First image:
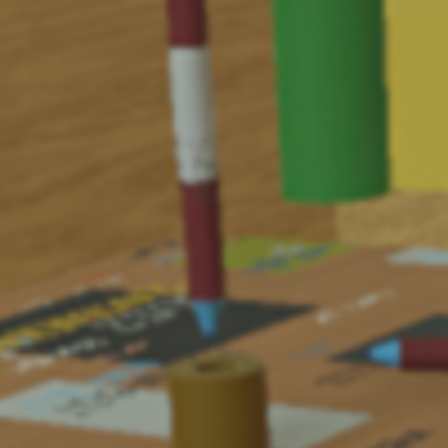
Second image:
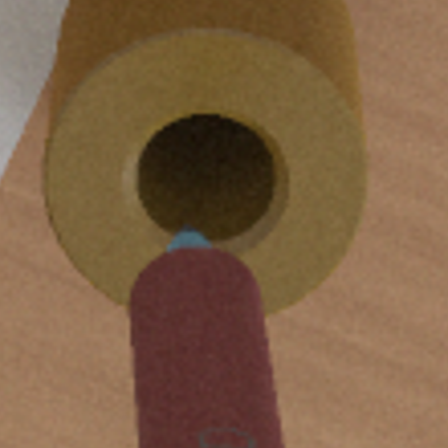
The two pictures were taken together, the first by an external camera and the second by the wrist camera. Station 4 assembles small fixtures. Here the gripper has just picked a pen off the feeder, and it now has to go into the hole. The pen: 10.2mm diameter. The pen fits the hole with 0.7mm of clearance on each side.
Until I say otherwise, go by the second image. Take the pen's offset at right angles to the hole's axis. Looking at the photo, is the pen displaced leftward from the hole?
Yes
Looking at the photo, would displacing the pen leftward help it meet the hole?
No
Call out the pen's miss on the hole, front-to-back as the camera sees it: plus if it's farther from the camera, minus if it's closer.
+1 mm
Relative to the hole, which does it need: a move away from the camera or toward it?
toward
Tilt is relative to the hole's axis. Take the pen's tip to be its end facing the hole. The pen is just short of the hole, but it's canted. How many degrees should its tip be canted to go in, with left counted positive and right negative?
-3°
